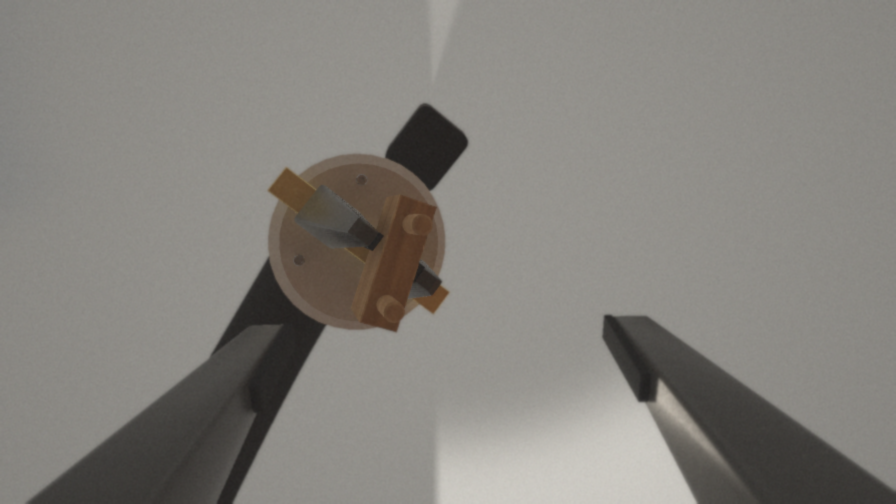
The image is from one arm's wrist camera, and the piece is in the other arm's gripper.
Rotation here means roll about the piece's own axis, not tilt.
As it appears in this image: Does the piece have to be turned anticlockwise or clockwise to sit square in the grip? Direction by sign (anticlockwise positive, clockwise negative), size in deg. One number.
-20
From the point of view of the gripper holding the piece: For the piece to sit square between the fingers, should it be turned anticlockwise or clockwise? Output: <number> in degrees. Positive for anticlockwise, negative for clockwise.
20
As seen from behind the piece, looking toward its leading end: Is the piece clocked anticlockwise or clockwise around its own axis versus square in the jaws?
clockwise
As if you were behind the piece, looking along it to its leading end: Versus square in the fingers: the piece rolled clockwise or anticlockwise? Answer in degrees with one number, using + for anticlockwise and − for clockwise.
-20
